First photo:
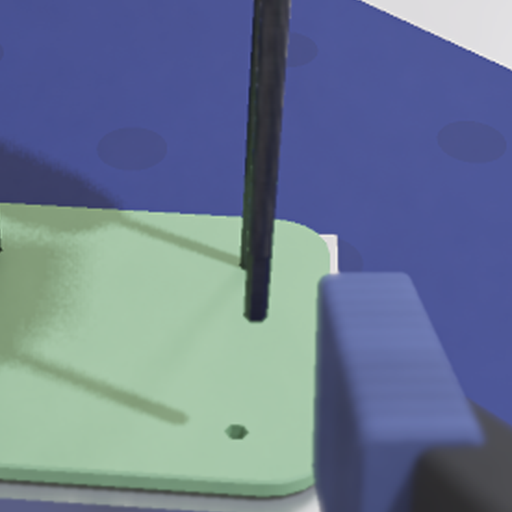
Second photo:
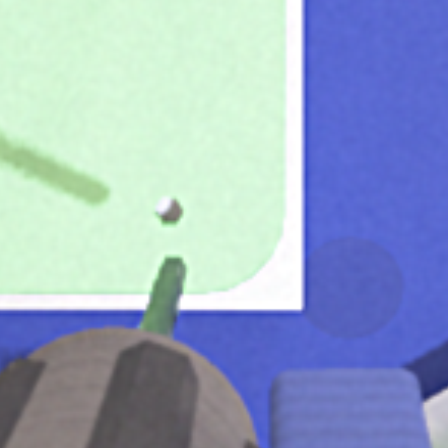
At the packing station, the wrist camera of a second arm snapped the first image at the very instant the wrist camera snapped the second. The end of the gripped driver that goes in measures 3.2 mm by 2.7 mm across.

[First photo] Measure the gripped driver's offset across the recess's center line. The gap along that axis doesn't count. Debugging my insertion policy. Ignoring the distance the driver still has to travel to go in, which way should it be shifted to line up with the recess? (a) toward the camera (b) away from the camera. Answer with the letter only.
b

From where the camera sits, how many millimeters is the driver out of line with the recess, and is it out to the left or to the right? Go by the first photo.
1.6 mm, to the right

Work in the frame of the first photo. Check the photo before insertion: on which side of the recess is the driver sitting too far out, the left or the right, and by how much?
The right, 1.6 mm

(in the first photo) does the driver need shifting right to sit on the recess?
no
